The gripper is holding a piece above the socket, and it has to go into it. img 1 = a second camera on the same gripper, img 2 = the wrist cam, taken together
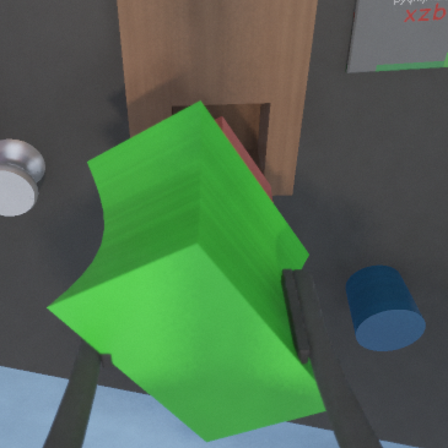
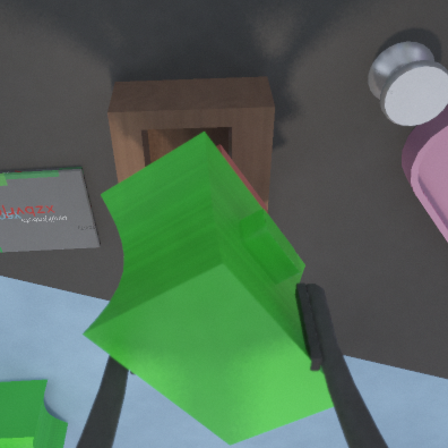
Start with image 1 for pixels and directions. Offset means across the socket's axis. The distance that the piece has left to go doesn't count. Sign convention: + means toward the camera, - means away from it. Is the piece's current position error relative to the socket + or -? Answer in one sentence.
The error is +.

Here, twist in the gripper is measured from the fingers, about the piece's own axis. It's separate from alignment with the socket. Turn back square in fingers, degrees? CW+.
+31°

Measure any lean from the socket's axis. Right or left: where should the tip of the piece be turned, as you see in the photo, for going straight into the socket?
left

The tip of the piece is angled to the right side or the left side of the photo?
It is angled to the right side.

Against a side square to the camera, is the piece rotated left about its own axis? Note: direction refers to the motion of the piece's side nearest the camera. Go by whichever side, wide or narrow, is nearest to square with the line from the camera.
Yes

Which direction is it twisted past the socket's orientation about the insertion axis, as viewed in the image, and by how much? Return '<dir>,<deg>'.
counterclockwise,31

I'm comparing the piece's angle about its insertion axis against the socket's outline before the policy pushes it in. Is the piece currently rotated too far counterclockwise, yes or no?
Yes.

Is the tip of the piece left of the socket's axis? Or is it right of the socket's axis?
Left

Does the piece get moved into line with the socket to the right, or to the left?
right

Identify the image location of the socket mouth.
(220, 145)

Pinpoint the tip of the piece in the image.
(204, 170)

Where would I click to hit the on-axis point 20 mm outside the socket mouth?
(224, 185)

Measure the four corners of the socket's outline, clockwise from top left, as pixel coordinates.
(171, 106), (270, 102), (263, 180), (174, 183)

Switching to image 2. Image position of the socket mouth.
(188, 166)

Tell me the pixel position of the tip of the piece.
(205, 194)

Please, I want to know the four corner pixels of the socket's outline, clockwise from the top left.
(140, 129), (232, 126), (231, 199), (149, 201)

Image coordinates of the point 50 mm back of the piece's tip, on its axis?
(220, 320)

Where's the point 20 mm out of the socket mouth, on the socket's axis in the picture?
(187, 203)

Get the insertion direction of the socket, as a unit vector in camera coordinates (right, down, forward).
[0.00, -0.64, 0.77]

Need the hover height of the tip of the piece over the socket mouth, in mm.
14.3 mm

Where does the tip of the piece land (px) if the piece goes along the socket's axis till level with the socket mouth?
(204, 168)

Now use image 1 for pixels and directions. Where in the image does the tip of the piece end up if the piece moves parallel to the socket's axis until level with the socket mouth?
(202, 142)

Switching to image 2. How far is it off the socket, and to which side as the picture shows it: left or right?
5.5 mm to the right

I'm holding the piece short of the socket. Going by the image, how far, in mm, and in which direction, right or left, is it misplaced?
5.5 mm, right
